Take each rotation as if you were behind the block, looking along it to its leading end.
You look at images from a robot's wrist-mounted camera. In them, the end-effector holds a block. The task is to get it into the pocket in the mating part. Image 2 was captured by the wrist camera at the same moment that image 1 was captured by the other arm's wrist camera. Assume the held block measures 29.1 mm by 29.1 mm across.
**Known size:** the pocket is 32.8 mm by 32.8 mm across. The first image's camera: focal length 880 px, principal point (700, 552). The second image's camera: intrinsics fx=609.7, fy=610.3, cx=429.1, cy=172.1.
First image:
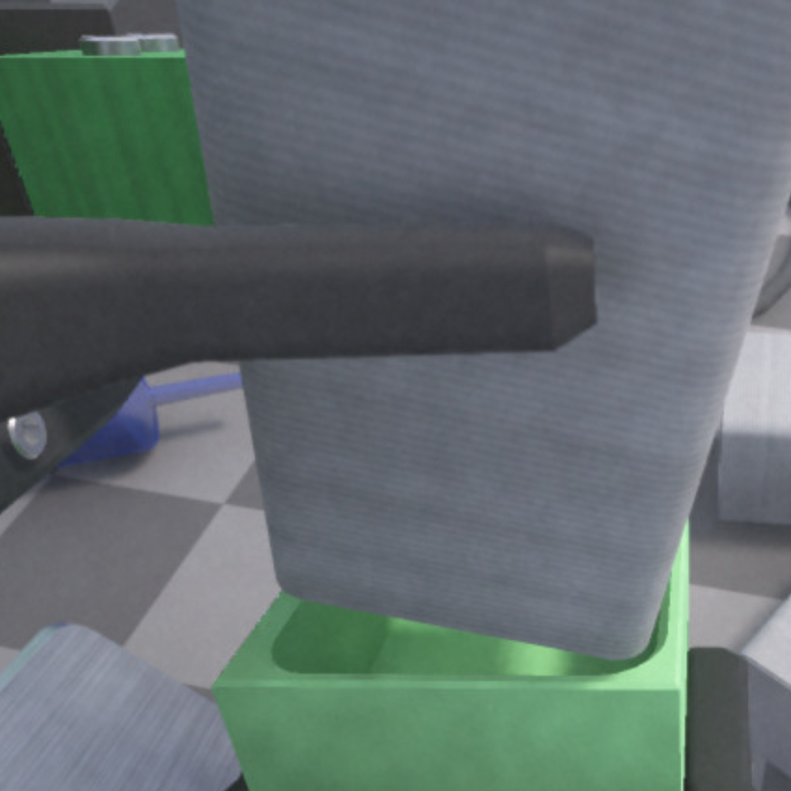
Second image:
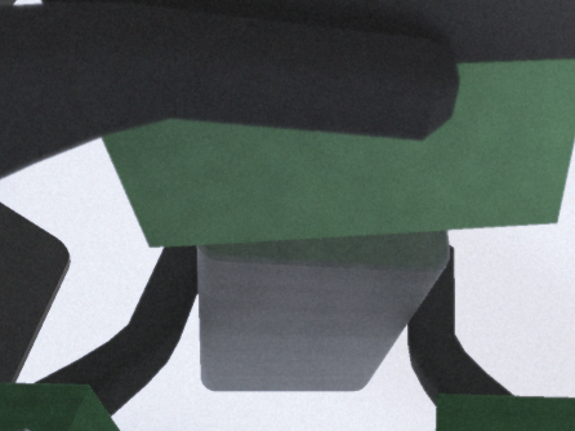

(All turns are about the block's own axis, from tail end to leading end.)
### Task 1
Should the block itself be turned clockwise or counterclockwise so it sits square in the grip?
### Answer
counterclockwise
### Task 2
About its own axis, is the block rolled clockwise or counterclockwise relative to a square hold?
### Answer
clockwise
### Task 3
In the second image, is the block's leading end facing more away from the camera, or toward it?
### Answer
toward
